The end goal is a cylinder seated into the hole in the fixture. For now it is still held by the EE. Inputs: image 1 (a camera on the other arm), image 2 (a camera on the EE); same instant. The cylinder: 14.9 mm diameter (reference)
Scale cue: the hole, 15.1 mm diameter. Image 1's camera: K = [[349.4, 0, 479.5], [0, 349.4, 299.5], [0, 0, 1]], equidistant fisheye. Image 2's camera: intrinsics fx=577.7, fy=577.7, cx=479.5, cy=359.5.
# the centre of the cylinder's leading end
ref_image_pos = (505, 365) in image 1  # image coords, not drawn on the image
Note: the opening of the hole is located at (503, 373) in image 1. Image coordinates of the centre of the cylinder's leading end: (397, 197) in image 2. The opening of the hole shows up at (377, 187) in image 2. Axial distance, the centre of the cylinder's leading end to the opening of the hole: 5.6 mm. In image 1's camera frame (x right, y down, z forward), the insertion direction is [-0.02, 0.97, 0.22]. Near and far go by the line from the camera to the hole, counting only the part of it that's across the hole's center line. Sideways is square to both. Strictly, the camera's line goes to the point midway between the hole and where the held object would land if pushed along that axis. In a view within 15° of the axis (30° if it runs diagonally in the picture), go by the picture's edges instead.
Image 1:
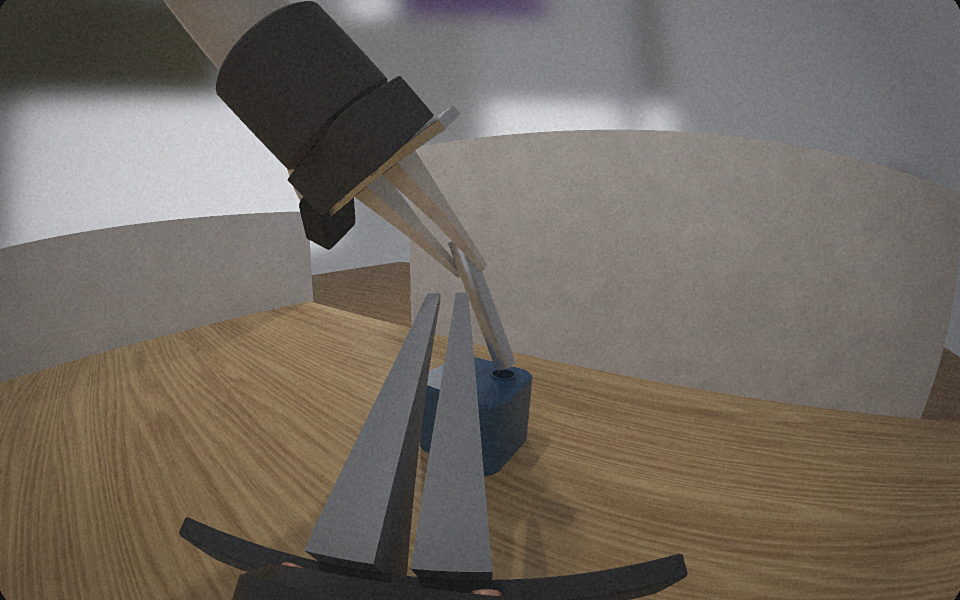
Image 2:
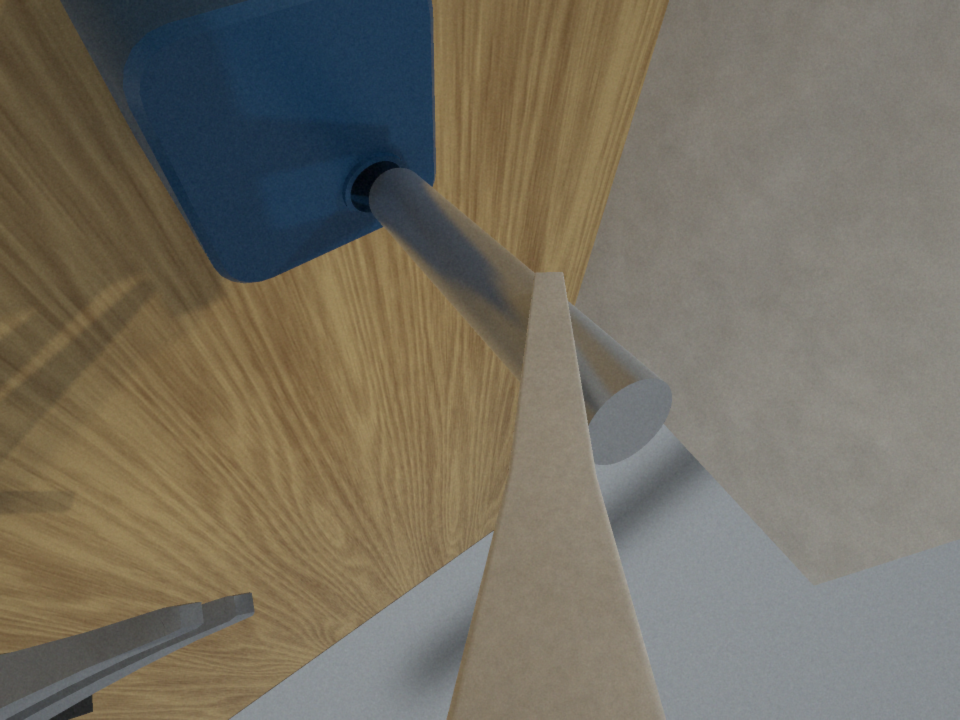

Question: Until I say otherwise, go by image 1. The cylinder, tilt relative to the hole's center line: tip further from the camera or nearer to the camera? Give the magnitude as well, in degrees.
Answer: Nearer, 3°
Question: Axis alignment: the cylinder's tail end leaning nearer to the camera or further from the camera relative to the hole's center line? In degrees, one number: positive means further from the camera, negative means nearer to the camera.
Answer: 3
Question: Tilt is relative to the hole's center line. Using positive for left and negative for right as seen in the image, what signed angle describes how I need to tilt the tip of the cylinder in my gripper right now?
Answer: 22°
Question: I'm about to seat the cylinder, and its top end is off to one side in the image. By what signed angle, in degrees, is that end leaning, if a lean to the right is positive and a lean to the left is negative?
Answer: -22°
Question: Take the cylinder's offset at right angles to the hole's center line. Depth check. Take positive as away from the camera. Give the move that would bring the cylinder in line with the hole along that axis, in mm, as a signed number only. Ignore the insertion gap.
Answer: -2.1
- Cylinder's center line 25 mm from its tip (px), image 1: (493, 332)
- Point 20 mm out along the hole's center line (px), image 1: (504, 346)
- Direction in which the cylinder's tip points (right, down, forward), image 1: [0.35, 0.93, 0.13]
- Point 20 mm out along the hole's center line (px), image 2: (420, 237)
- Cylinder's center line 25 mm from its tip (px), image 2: (437, 236)
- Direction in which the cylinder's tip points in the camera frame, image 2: [-0.45, -0.54, 0.71]
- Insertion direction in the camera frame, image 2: [-0.58, -0.71, 0.39]
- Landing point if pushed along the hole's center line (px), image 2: (386, 184)
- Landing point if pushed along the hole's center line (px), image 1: (505, 372)
